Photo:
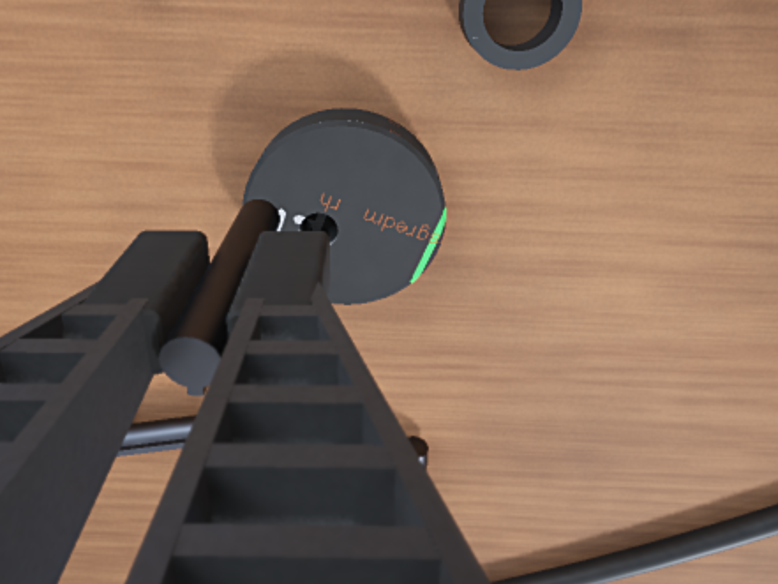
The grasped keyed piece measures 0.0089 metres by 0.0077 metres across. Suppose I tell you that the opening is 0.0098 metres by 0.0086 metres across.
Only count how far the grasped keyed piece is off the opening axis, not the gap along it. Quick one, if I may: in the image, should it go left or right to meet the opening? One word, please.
right
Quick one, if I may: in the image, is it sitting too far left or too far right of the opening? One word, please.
left
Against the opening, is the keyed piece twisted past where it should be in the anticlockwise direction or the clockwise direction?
anticlockwise
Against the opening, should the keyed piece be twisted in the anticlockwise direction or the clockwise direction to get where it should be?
clockwise
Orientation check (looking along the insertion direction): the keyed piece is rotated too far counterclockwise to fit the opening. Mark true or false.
True
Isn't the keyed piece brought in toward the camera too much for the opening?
Yes
